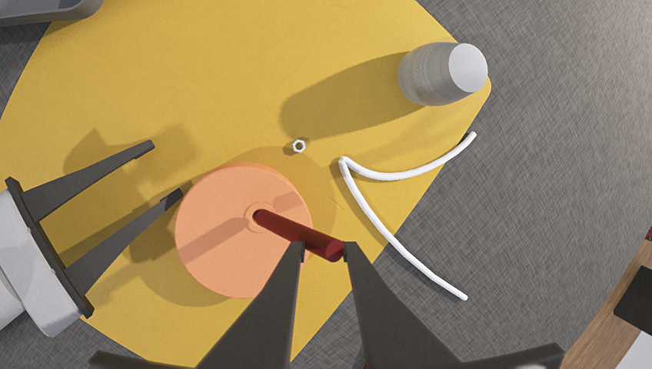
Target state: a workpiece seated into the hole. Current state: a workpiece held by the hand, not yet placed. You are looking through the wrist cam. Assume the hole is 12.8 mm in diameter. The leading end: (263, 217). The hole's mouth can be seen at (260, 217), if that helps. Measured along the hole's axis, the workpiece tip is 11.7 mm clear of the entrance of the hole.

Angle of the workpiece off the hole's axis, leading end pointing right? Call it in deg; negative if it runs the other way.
-24
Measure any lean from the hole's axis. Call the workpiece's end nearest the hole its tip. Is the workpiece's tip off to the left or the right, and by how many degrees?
The left, 24°
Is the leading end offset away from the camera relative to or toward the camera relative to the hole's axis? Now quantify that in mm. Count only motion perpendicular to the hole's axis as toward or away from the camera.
toward, 3.5 mm
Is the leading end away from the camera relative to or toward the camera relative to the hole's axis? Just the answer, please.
toward
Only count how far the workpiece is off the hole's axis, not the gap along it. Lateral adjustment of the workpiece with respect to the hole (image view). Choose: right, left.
Left
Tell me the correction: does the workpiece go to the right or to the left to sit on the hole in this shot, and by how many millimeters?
To the left, 1.7 millimeters
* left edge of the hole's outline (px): (252, 219)
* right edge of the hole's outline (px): (269, 216)
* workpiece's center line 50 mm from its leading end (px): (301, 235)
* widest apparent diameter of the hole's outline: 17 px
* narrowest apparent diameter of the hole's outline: 16 px
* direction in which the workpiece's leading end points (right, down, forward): [-0.59, -0.12, 0.79]
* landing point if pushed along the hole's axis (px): (262, 213)
